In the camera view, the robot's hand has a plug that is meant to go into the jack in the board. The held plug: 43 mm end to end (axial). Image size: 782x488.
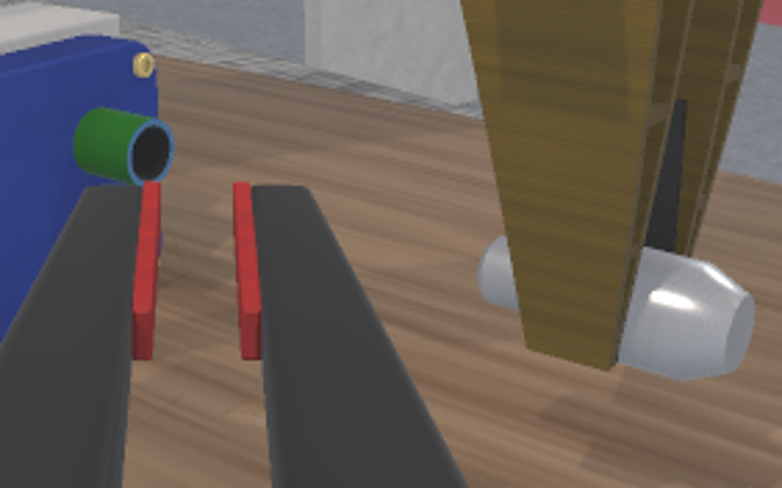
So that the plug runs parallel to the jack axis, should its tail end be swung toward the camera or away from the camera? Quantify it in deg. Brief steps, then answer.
Tip at (489, 266)
30 mm back along its center line: (659, 312)
If it were straight, that would be at (662, 310)
The difference has a component of 1.7 px toward the camera
At about 2.17 px/mm, that's 1.7 / 2.17 = 0.8 mm
Its tail end leans asin(0.8 / 30) = 2° that way, so its tip points away from the camera
Answer: 2° away
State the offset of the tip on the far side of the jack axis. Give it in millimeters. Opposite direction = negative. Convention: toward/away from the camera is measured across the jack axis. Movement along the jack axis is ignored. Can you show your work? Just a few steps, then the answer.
Tip at (489, 266), jack at (150, 153)
Gap along the axis ≈ 81.2 mm
Pushed straight in, it lands at (121, 172)
Its miss has a component of 24.0 px toward the camera
Scale that way ≈ 3.41 px/mm
Offset = 24.0 / 3.41 = 7.0 mm
Answer: -7.0
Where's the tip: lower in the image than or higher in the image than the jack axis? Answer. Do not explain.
Lower
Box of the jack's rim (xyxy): [131, 125, 170, 181]
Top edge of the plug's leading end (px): (495, 243)
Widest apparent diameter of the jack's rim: 57 px
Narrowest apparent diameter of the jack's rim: 38 px
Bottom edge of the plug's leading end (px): (483, 289)
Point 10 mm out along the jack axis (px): (188, 162)
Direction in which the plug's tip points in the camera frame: [-0.73, -0.20, 0.65]
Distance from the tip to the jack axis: 8.6 mm
